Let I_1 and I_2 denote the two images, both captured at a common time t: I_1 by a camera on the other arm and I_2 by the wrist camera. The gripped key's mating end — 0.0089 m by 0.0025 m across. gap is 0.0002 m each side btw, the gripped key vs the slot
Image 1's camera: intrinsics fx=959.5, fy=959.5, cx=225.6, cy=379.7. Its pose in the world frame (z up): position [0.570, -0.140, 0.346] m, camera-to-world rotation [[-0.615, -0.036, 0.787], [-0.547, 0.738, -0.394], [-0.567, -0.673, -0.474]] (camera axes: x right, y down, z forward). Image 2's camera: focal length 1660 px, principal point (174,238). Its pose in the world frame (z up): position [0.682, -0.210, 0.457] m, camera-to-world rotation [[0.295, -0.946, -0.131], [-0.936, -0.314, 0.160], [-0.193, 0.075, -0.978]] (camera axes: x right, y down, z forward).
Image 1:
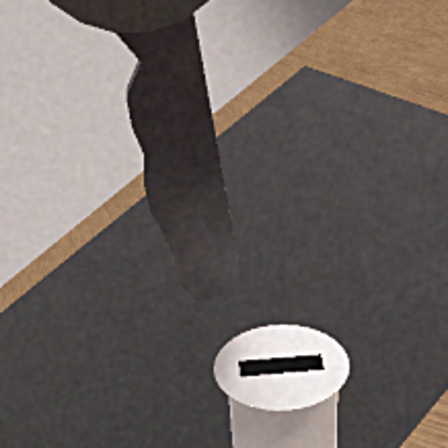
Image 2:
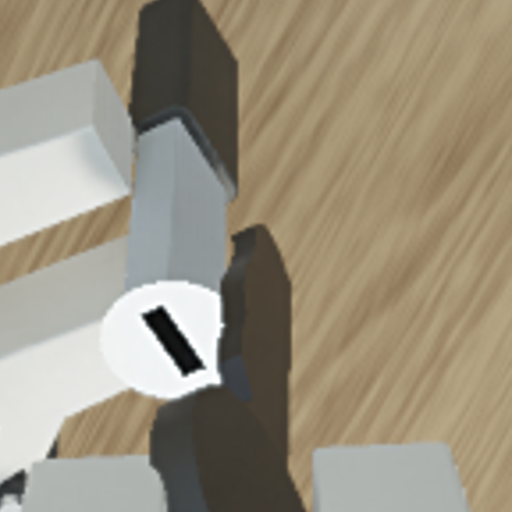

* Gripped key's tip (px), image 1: (207,292)
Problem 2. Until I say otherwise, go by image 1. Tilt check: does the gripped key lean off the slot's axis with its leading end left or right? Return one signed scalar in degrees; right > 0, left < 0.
6
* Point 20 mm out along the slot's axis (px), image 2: (166,476)
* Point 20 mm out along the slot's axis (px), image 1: (276,205)
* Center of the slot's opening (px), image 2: (173,341)
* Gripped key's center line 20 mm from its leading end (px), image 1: (174,140)
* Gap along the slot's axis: 1.0 mm
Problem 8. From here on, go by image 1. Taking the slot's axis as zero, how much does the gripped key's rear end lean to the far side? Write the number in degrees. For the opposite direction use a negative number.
0
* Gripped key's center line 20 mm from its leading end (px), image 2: (253,354)
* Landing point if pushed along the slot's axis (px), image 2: (259,234)
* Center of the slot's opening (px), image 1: (281,365)
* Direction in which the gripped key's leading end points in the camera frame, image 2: [0.07, -0.49, 0.87]
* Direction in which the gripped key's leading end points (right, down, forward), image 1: [0.16, 0.76, 0.63]
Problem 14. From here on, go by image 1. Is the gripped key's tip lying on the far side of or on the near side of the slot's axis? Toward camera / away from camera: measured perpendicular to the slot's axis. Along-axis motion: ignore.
Far side
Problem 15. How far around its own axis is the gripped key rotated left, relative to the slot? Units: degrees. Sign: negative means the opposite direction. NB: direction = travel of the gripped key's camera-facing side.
0
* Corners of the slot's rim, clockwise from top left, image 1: (238,361), (321,354), (324,370), (240,377)
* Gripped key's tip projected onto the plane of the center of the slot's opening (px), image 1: (207,299)
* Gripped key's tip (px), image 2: (260,239)
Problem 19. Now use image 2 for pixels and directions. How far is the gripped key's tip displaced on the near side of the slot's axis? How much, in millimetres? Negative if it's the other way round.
13.3
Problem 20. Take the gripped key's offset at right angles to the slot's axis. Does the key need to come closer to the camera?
No.
